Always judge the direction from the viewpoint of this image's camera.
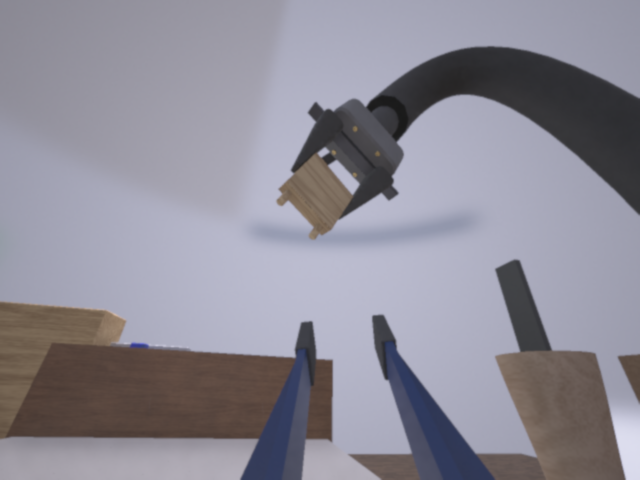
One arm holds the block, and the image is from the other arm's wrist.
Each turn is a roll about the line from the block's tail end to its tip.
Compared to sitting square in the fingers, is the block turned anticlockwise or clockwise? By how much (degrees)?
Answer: 5 degrees clockwise
